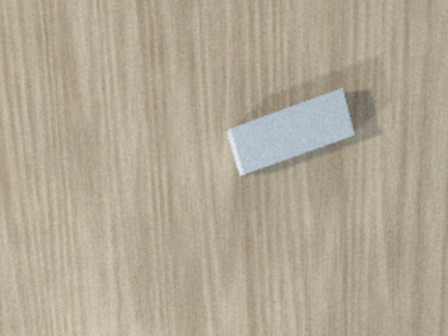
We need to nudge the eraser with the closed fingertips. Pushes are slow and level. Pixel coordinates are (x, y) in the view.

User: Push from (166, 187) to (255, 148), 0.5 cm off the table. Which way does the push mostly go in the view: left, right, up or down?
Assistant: right

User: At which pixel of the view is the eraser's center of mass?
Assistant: (289, 133)

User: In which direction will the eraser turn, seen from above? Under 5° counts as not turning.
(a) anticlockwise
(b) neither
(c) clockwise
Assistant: b
